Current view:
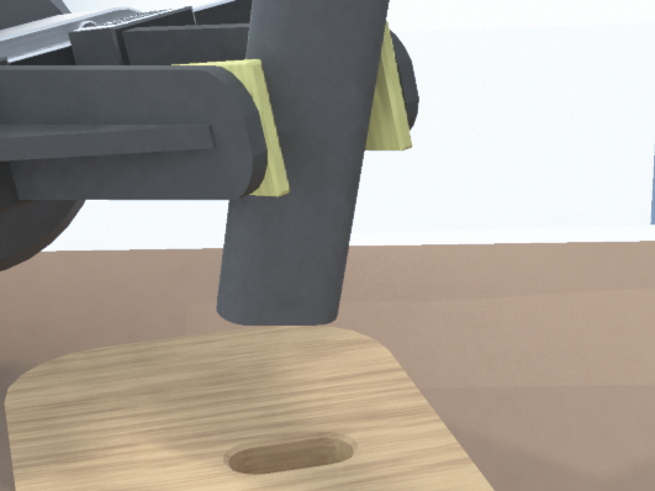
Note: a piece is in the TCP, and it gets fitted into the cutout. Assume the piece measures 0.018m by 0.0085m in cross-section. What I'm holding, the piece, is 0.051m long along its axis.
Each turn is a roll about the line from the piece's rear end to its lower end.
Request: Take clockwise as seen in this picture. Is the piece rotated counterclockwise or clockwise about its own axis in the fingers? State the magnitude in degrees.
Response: Clockwise, 23.8 deg
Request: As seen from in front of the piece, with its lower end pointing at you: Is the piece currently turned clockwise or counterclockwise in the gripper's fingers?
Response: Counterclockwise
